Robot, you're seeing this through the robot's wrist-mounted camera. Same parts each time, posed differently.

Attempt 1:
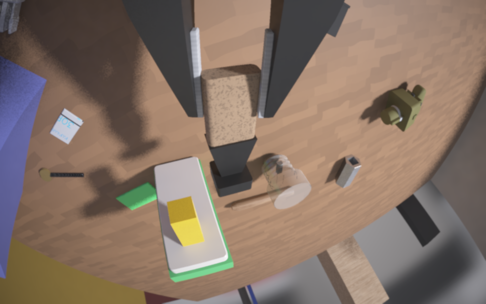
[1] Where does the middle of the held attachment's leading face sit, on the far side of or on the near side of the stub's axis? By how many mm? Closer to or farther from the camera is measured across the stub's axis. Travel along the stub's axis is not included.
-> 12.7 mm to the far side

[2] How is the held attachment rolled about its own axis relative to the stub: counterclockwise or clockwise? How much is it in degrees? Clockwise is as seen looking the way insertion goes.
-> 0.0°

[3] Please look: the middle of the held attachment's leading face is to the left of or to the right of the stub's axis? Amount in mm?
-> 29.8 mm right
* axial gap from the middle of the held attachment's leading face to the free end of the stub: 0.7 mm

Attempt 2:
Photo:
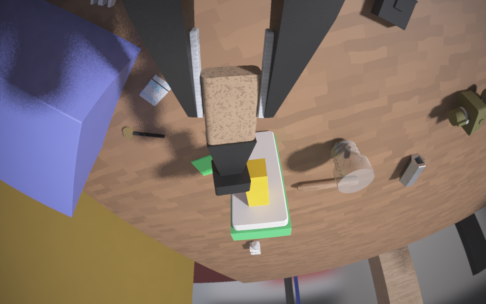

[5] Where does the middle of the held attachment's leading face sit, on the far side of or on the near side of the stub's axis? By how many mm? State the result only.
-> 6.4 mm to the near side

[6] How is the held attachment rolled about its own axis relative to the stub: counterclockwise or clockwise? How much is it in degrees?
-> 9.4° counterclockwise

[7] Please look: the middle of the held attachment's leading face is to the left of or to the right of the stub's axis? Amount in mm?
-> 15.0 mm left
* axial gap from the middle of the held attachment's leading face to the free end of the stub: 2.1 mm

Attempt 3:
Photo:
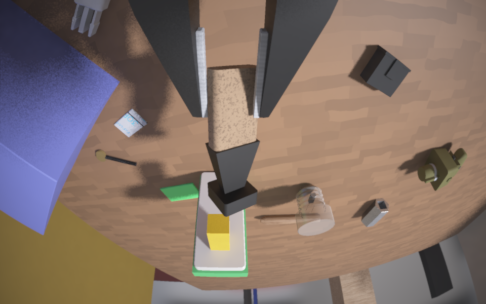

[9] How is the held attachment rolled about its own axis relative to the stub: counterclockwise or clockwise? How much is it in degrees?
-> 31.1° counterclockwise

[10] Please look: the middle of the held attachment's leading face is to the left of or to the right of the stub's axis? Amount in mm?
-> 8.5 mm right
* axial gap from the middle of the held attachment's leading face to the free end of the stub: 29.3 mm

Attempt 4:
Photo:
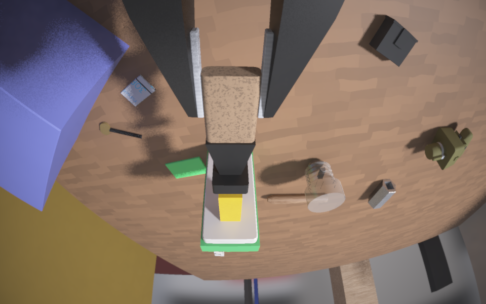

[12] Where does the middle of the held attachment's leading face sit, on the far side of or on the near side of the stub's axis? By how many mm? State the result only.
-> 0.0 mm

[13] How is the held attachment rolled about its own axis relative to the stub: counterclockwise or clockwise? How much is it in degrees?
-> 0.0°

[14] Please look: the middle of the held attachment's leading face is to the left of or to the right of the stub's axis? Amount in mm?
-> 0.0 mm
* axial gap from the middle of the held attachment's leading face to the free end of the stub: 8.3 mm

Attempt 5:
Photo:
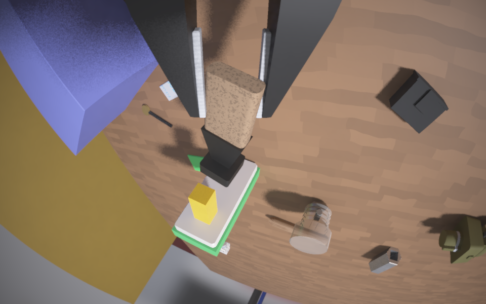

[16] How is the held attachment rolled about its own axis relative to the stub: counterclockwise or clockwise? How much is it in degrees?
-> 5.1° clockwise

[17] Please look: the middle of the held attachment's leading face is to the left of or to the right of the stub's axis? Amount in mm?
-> 14.7 mm right
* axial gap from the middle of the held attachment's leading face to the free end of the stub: 29.9 mm

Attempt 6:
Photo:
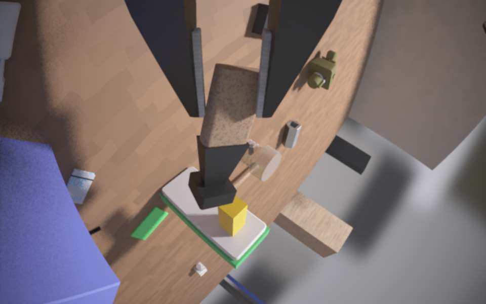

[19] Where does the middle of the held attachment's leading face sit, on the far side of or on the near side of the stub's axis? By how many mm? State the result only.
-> 7.8 mm to the near side

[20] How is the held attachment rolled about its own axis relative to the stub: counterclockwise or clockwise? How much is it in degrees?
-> 21.2° clockwise

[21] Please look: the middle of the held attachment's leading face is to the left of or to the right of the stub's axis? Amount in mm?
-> 12.8 mm left
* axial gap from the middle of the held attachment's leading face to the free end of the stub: 28.7 mm

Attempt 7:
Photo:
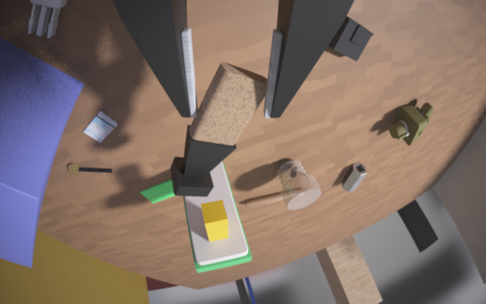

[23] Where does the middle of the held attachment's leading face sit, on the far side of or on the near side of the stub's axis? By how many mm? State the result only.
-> 8.7 mm to the far side

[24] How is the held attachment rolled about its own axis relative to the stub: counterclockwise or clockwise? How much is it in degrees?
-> 2.1° counterclockwise

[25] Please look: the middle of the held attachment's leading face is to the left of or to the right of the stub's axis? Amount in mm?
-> 10.8 mm left
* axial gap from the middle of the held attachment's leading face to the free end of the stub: 23.1 mm

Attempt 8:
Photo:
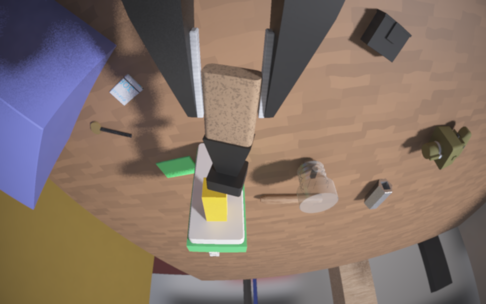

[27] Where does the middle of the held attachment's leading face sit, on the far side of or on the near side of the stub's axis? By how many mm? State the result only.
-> 0.6 mm to the far side

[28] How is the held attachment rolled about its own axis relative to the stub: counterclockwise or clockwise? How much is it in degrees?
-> 15.2° clockwise

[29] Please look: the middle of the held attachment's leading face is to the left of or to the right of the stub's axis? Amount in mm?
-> 7.9 mm right
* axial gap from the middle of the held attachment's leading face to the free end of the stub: 5.8 mm
